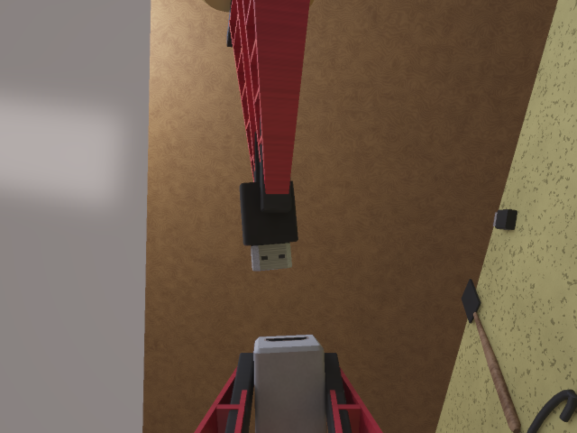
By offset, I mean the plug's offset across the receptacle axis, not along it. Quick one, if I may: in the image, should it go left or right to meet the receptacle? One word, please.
right
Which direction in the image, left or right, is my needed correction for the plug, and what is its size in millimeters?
Right, 4 mm
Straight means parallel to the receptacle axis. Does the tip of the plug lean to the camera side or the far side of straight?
It leans to the far side, by 4°.
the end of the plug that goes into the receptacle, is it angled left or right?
right
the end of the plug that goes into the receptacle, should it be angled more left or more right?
left
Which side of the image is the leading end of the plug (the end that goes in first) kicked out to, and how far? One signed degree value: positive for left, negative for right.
-3°
